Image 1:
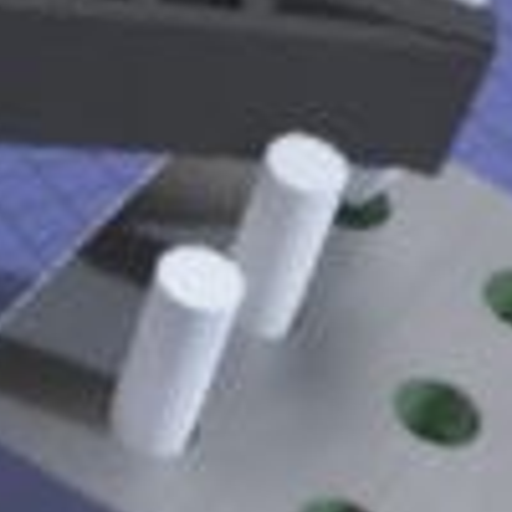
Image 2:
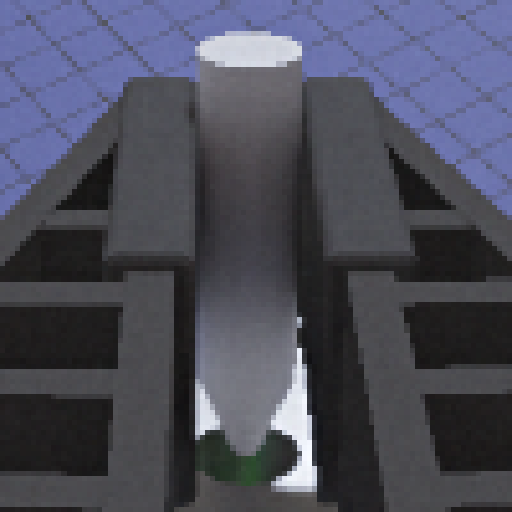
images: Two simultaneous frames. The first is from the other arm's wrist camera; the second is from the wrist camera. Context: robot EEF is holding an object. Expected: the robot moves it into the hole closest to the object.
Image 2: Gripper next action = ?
It's lined up and straight, so guide it straight in.
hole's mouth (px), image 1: (349, 199)
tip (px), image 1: (352, 198)
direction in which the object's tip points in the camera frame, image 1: [-0.28, 0.66, 0.70]
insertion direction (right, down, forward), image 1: [-0.25, 0.66, 0.71]
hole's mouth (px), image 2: (245, 453)
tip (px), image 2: (245, 449)
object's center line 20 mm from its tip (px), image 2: (247, 250)
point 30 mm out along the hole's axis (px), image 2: (253, 150)
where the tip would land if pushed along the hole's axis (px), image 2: (245, 451)
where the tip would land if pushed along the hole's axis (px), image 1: (351, 200)
